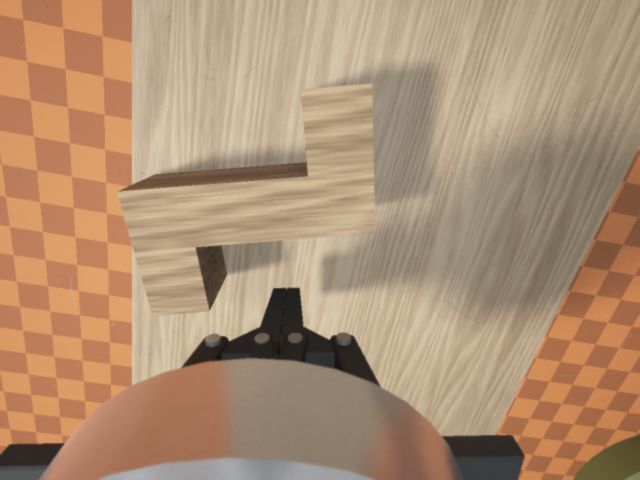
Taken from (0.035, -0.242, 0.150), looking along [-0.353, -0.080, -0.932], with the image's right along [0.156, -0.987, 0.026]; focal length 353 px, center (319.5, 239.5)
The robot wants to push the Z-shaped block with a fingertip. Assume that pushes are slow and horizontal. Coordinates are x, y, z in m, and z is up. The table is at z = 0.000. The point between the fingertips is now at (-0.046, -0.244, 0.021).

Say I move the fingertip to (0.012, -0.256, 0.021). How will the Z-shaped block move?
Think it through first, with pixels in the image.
The push goes from (287, 307) to (338, 177).
In the image, it goes mostly up.
The center of mass is at (256, 201). Projected to the push's height, it's at (254, 205).
The push's line passes right of the center of mass.
Pushing up, right of the center of mass, turns it counterclockwise.
Answer: It slides, and turns counterclockwise by about 25° (seen from above).

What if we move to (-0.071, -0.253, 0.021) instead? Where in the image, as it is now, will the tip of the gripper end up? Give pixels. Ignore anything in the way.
(299, 357)

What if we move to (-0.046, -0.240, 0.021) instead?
(277, 306)

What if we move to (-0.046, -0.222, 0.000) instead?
(242, 277)

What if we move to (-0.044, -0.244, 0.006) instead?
(289, 285)
